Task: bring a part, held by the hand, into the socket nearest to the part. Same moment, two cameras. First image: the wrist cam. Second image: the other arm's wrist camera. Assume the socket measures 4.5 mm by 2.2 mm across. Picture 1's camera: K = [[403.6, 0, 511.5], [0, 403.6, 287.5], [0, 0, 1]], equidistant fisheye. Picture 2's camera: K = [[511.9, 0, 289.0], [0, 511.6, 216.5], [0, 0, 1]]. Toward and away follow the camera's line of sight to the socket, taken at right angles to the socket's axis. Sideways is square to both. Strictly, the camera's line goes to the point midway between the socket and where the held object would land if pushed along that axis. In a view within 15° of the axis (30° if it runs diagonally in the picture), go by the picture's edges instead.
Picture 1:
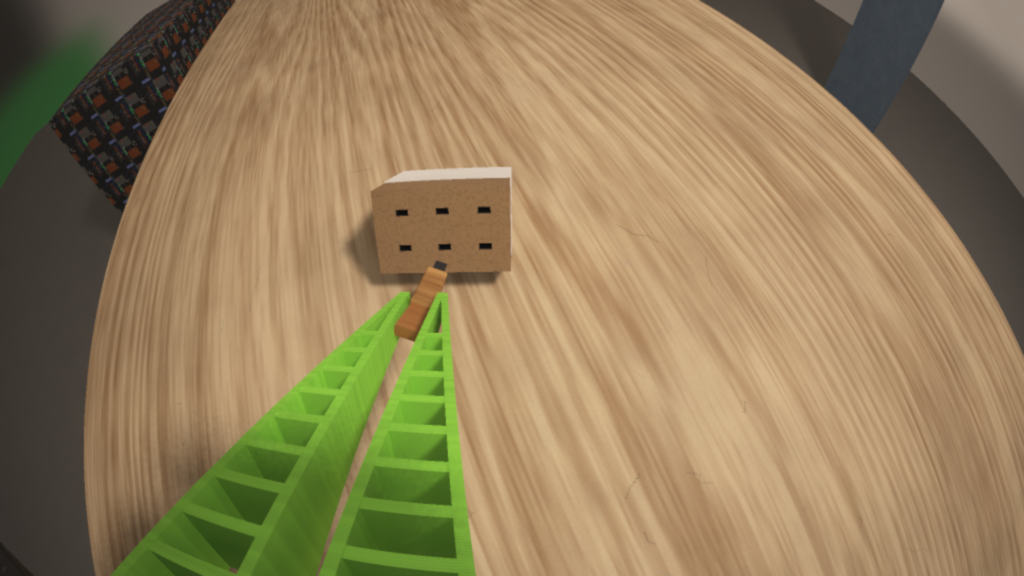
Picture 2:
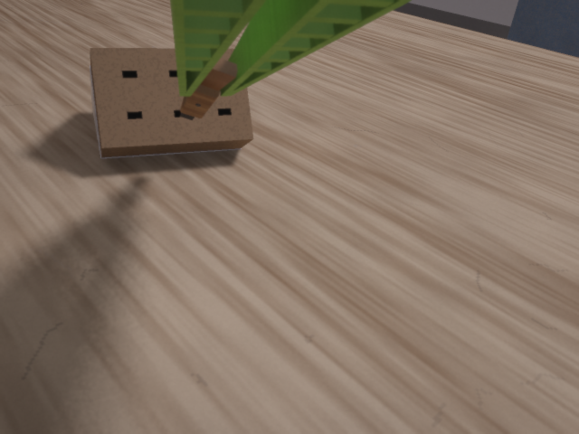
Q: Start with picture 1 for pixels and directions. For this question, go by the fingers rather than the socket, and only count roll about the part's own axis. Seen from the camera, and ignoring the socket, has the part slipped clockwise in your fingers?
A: Yes

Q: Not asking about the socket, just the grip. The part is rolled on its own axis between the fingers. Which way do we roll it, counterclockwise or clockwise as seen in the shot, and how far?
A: Counterclockwise, 20°

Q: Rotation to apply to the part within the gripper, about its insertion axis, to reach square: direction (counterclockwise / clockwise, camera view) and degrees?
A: counterclockwise, 20°

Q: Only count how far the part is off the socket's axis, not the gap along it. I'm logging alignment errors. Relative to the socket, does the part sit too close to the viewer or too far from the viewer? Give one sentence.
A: It sits too far from the viewer.

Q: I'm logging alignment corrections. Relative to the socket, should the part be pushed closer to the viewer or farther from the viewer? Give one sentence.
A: It should be pushed closer to the viewer.

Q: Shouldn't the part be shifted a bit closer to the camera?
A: Yes

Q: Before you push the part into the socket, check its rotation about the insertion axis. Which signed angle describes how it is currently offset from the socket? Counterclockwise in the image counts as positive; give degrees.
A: -21°

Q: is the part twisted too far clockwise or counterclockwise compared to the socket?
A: clockwise

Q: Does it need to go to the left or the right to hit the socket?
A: left
